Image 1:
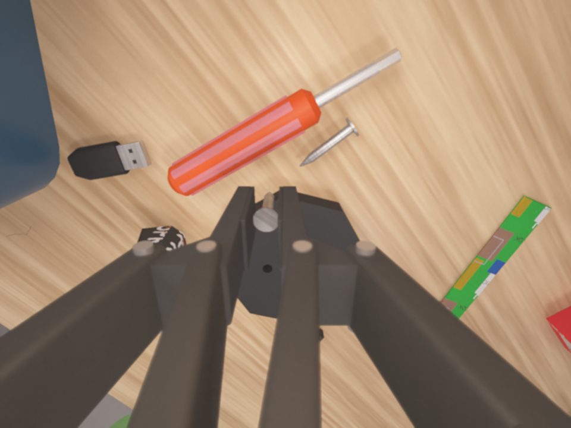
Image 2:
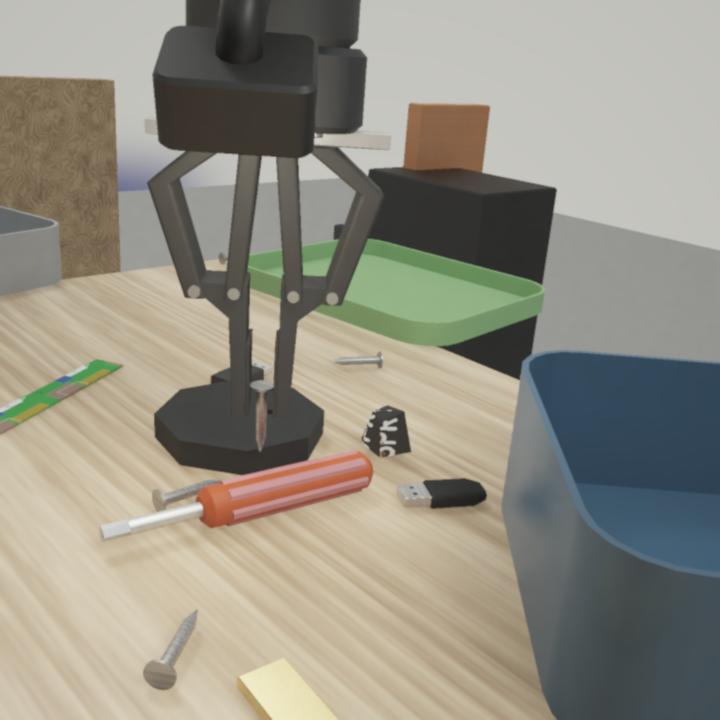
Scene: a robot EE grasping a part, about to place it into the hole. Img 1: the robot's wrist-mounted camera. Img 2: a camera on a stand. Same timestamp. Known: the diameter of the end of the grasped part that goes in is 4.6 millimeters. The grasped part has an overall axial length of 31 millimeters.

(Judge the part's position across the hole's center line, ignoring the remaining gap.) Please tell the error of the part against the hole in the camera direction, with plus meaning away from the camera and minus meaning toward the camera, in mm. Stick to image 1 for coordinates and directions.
-44 mm
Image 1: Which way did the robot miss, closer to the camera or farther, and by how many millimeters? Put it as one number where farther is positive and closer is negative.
-44 mm
